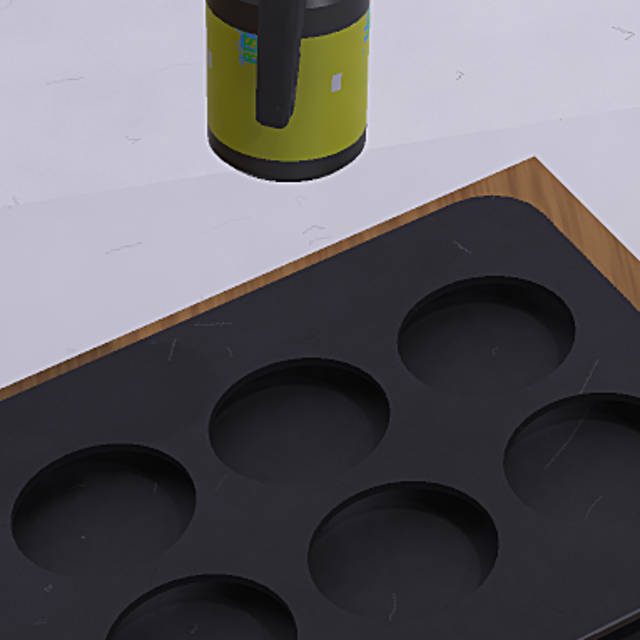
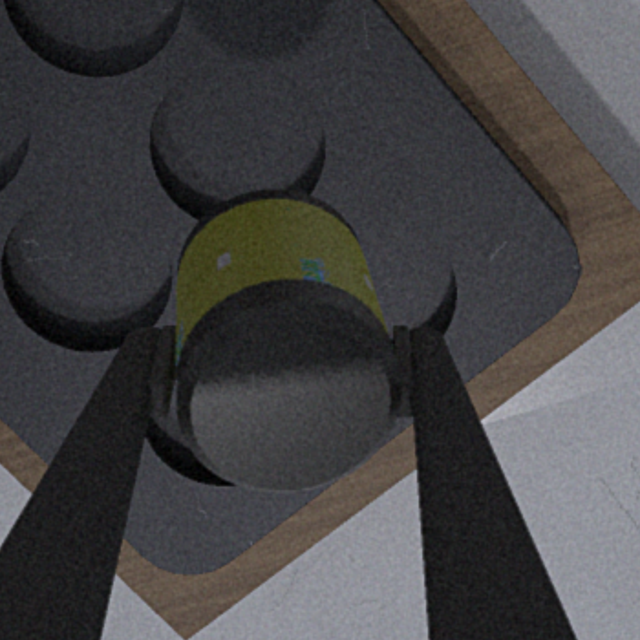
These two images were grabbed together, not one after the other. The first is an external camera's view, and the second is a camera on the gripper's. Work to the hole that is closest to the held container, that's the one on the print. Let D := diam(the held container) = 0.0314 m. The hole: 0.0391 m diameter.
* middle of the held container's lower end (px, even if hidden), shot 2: (270, 269)
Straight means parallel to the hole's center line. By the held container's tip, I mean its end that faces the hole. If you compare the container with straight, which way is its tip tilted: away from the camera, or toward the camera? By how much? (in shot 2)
Toward the camera, 4.7 degrees
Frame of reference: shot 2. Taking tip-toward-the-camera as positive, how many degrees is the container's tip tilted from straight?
4.7 degrees
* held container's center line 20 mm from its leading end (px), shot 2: (279, 329)
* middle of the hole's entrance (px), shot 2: (237, 147)
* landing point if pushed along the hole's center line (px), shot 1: (329, 384)
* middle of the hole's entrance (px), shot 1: (299, 419)
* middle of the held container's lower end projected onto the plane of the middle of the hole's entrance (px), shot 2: (289, 164)
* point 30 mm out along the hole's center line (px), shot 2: (223, 186)
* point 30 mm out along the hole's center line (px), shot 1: (279, 314)
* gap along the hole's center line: 65.2 mm
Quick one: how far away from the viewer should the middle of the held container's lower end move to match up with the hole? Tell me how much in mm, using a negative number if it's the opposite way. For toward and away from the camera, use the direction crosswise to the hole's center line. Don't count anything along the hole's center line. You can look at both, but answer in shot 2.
-0.8
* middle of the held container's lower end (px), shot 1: (286, 144)
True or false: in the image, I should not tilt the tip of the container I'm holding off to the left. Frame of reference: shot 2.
True
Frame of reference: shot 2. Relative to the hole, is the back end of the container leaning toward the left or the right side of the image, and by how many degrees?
Toward the right side, 9.1 degrees
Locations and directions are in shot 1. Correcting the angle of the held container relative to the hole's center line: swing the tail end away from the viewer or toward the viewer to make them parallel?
toward
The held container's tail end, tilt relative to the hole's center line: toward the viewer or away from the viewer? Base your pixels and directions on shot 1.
away
